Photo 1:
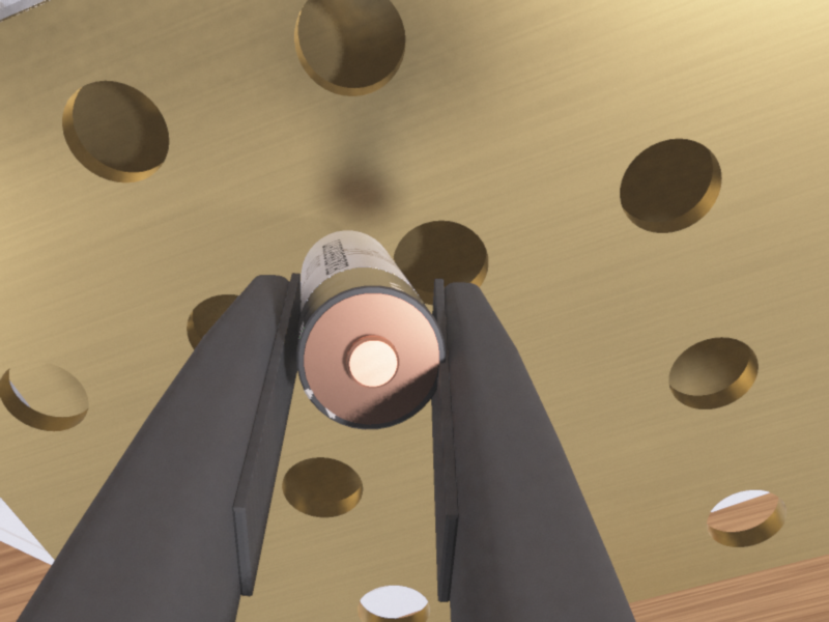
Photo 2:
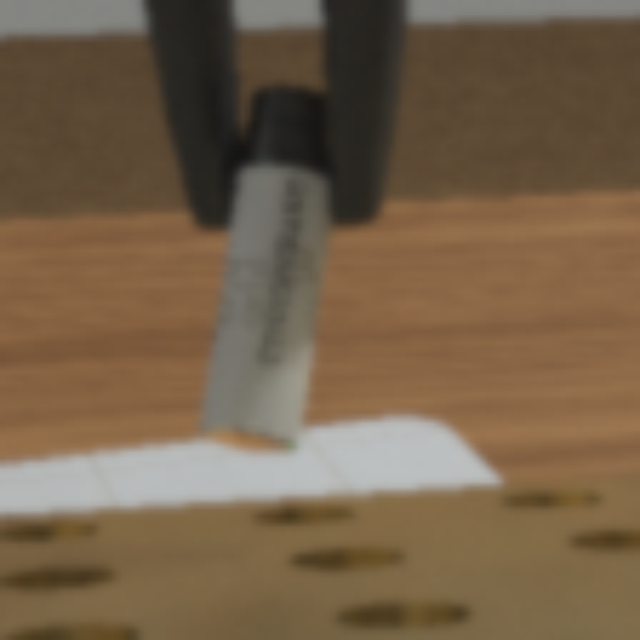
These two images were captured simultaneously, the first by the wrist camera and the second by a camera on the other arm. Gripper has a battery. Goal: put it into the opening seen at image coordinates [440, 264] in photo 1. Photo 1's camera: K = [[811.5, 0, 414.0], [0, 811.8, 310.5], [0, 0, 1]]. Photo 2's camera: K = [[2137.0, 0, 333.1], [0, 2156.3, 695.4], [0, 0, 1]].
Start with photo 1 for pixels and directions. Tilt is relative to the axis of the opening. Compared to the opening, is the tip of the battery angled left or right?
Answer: Left.

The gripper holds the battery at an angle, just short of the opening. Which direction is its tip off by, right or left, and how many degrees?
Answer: Left, 6 degrees

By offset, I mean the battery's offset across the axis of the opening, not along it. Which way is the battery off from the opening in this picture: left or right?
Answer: left

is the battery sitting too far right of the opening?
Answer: no

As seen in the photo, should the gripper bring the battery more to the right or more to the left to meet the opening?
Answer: It should bring it more to the right.

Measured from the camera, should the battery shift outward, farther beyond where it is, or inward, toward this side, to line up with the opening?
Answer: Outward

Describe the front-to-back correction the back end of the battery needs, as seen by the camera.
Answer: Leaning away from the camera
